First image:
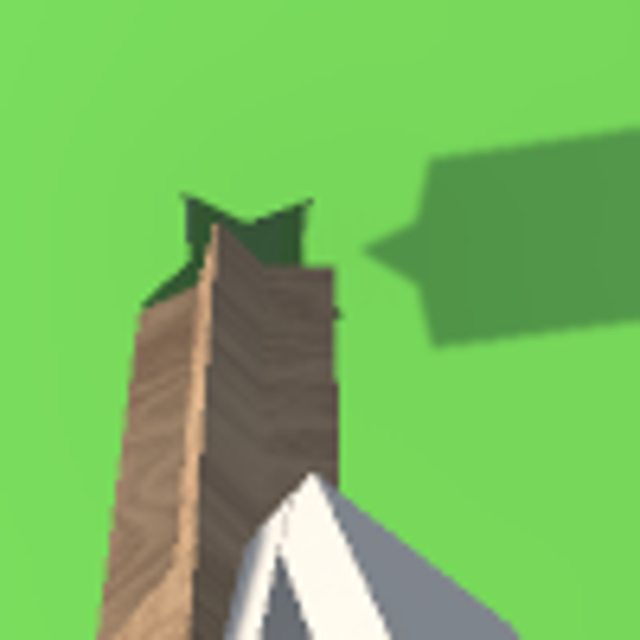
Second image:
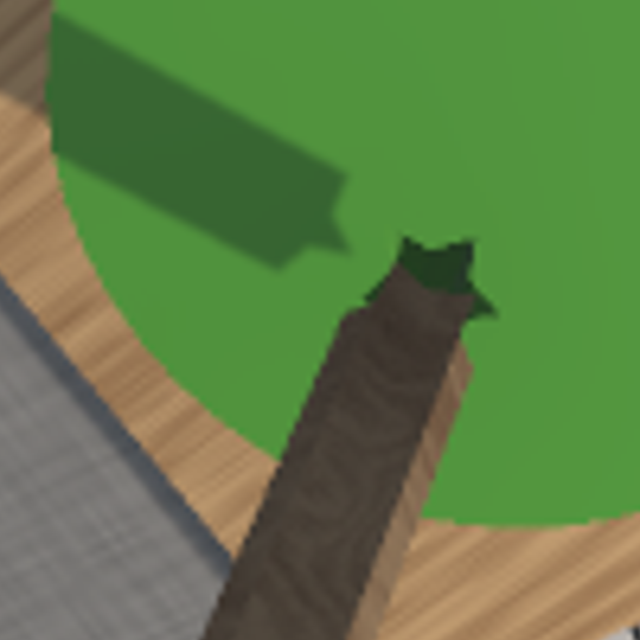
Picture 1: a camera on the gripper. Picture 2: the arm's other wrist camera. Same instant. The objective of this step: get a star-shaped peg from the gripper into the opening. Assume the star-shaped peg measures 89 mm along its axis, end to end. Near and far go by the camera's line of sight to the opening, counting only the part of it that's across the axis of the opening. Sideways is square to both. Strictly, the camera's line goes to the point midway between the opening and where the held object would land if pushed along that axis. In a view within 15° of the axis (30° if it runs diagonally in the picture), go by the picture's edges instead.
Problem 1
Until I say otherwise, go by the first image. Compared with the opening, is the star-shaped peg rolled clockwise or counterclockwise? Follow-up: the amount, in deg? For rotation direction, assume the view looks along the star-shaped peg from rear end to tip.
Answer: clockwise, 19 deg
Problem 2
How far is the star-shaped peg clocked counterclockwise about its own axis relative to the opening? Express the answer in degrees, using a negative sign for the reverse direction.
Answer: -19
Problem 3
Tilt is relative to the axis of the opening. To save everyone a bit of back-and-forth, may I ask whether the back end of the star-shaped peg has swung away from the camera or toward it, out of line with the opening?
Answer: Toward
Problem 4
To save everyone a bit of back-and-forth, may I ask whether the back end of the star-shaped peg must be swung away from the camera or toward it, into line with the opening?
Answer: Away
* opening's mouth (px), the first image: (244, 280)
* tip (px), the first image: (244, 320)
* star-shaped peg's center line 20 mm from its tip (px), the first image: (239, 440)
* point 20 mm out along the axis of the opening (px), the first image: (236, 412)
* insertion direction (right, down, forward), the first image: [0.01, -0.46, 0.89]
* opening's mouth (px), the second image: (430, 287)
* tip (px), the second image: (416, 323)
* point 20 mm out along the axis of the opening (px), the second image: (386, 412)
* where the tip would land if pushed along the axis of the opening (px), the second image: (429, 286)
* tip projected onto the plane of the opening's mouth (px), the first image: (247, 281)
